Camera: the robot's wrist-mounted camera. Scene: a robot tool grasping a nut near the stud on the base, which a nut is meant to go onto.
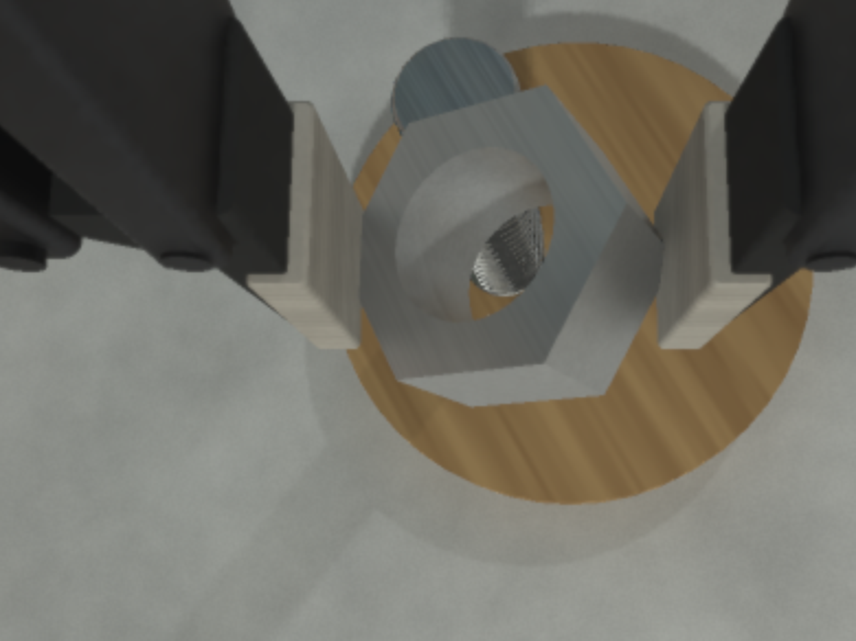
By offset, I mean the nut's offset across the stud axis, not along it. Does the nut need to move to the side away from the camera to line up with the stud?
Yes
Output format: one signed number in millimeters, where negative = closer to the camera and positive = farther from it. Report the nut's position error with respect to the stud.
-41
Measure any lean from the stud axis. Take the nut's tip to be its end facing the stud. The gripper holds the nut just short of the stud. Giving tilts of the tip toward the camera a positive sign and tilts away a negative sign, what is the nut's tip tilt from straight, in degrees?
+9°
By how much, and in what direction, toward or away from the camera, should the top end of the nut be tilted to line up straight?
9° toward the camera
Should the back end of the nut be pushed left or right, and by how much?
Right, 21°
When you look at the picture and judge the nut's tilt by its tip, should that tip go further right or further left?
The tip should go further left.
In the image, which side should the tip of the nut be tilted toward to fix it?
Left
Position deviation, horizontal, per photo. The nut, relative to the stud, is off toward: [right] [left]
Right
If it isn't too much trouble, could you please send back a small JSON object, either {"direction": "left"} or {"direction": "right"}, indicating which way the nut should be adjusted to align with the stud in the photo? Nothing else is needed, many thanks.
{"direction": "left"}
